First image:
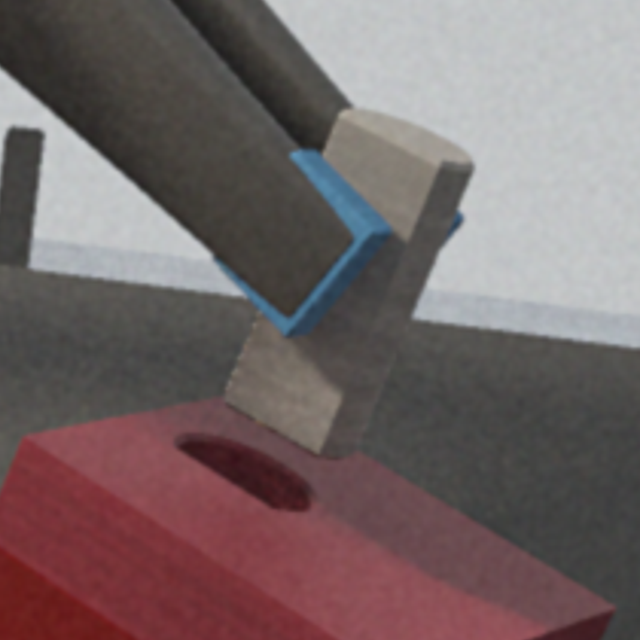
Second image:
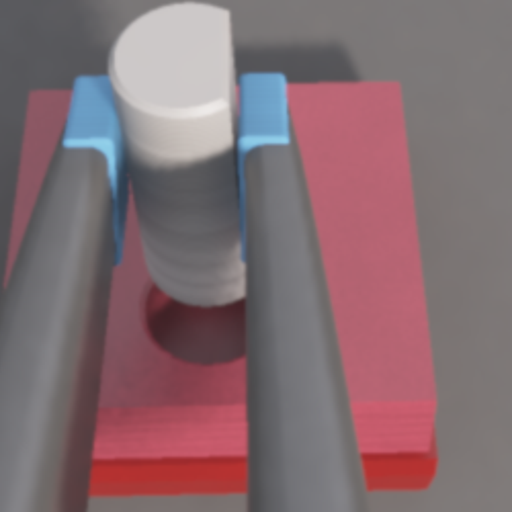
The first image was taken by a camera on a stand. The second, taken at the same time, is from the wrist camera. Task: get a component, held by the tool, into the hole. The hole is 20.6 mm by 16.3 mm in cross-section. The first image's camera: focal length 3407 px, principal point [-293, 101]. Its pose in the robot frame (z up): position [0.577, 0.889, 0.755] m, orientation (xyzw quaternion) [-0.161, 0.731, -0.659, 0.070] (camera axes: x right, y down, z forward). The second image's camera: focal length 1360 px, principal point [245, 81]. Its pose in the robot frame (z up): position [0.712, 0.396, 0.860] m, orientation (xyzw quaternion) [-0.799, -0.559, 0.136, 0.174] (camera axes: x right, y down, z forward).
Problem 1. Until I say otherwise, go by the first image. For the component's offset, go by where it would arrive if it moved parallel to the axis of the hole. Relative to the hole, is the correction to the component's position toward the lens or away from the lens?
Away from the lens

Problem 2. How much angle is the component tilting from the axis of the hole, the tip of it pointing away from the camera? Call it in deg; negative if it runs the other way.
-2.0

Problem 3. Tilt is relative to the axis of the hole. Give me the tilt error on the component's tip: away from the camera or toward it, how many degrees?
Toward the camera, 2.0°
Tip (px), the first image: [287, 429]
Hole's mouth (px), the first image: [245, 471]
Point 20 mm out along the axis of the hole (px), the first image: [298, 350]
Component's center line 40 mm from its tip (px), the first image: [393, 174]
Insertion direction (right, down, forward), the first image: [-0.33, 0.90, 0.29]
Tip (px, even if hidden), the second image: [210, 253]
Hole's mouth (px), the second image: [209, 304]
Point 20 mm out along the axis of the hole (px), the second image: [203, 228]
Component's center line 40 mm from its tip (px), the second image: [188, 84]
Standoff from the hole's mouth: 9.1 mm
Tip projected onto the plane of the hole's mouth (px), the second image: [212, 286]
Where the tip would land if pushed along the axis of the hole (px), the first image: [262, 484]

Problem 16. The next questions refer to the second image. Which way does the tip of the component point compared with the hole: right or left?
Right

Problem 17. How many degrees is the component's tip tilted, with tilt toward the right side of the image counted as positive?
1.6°

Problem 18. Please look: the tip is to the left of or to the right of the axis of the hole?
Right
